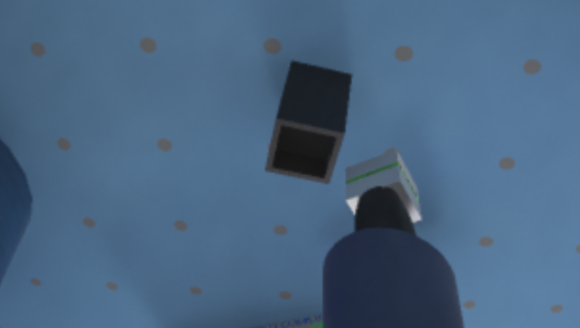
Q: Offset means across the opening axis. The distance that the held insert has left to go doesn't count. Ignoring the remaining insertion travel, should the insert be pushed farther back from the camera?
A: Yes.
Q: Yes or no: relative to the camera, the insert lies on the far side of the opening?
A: No
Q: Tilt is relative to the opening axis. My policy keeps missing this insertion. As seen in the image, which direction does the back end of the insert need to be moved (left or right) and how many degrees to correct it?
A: Left, 4 degrees
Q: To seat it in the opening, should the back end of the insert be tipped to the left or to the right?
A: left
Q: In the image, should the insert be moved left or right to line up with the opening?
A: Left
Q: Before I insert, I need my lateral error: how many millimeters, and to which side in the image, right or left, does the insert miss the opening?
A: 15 mm, right
